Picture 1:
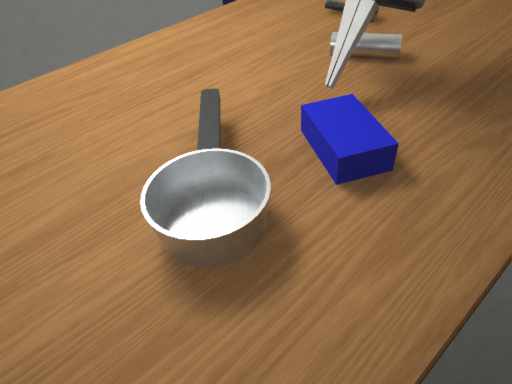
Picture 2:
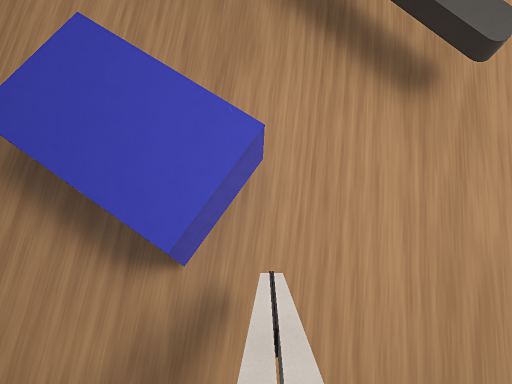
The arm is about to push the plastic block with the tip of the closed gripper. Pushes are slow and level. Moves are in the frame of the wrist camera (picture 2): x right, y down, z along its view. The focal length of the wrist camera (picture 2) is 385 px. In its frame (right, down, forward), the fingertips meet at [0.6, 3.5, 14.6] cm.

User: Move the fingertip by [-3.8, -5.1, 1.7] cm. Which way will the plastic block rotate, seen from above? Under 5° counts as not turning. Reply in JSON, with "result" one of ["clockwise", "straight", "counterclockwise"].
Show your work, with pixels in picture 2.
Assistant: The push goes from [271, 283] to [179, 152].
In picture 2, it goes mostly up.
The center of mass is at [130, 138]. Projected to the push's height, it's at [123, 128].
The push's line passes right of the center of mass.
Pushing up, right of the center of mass, turns it counterclockwise.
Answer: {"result": "counterclockwise"}

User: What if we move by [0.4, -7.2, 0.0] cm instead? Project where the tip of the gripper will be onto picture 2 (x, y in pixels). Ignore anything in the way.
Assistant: [280, 93]

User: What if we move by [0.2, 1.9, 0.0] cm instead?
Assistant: [277, 333]

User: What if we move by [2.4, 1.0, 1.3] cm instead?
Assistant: [328, 301]

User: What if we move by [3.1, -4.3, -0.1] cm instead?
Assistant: [353, 168]
